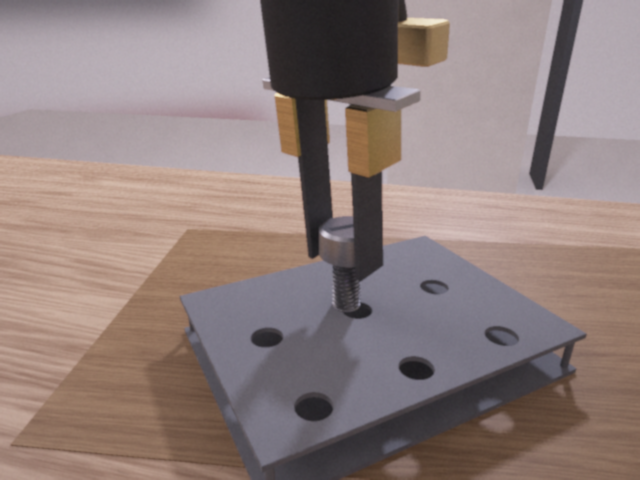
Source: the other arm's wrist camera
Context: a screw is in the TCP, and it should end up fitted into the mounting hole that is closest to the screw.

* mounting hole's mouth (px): (357, 310)
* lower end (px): (346, 305)
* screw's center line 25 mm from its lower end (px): (347, 274)
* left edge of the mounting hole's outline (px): (341, 309)
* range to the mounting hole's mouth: 34.4 cm
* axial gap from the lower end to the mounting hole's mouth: 0.2 mm
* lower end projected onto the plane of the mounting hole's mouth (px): (346, 305)
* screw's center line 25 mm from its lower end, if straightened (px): (347, 274)
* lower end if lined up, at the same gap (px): (357, 309)
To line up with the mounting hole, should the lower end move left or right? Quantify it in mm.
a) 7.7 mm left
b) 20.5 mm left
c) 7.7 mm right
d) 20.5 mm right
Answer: c
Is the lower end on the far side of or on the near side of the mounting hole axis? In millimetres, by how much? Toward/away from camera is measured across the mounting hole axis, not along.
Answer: 5.5 mm to the far side
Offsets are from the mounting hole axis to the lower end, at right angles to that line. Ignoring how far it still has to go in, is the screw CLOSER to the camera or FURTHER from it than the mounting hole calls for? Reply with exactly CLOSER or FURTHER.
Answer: FURTHER
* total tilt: 0.0°
